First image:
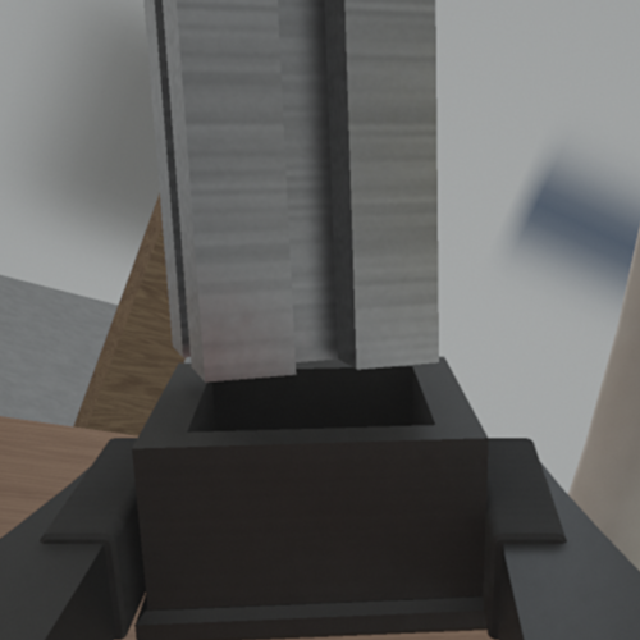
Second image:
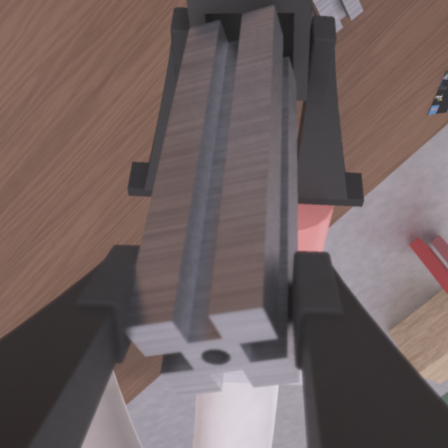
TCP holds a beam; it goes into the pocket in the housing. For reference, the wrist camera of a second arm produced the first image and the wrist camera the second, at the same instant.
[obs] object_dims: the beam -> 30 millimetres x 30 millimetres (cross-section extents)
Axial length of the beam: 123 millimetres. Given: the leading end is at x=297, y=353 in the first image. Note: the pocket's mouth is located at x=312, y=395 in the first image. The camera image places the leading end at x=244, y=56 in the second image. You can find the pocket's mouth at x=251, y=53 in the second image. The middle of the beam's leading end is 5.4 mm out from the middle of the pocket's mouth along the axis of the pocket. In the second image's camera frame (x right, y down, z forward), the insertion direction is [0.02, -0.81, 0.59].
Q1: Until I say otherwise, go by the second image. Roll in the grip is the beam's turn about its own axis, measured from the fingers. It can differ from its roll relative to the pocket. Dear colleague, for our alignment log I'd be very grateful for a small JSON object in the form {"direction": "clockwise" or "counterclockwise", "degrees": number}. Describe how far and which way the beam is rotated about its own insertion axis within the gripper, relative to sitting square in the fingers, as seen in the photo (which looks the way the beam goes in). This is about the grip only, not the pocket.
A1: {"direction": "counterclockwise", "degrees": 17.6}

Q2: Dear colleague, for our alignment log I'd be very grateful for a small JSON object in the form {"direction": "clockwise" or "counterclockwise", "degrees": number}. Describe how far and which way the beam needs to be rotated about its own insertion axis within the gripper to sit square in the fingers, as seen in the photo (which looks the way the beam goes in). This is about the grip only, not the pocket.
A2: {"direction": "clockwise", "degrees": 17.6}

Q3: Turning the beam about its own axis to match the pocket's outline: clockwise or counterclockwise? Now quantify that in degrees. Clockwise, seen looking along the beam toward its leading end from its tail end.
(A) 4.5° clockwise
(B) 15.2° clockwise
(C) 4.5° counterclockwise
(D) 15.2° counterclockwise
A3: B

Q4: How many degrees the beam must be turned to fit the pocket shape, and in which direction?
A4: 15.2° clockwise

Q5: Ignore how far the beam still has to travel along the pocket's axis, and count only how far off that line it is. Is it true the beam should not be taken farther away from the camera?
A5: No

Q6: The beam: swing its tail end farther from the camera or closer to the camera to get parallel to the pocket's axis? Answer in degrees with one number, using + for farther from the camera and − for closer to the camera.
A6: 3.7

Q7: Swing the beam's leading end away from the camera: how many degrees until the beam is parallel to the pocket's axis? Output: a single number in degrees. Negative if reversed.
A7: -3.7

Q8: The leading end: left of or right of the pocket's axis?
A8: left

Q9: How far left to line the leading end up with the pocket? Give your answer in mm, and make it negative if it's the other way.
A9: -2.1

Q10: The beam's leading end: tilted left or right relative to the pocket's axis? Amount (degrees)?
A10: right, 0.9°
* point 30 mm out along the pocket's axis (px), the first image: x=304, y=168
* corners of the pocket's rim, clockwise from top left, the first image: x=211, y=370, x=412, y=365, x=435, y=425, x=186, y=432
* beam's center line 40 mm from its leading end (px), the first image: x=281, y=40
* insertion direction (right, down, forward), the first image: [0.01, 0.94, 0.34]
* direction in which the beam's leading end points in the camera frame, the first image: [0.02, 0.96, 0.27]
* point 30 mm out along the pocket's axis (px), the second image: x=248, y=106
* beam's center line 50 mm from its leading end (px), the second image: x=236, y=145
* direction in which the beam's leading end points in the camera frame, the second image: [0.03, -0.77, 0.64]
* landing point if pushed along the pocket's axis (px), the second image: x=245, y=47
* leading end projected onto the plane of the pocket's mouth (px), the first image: x=298, y=391
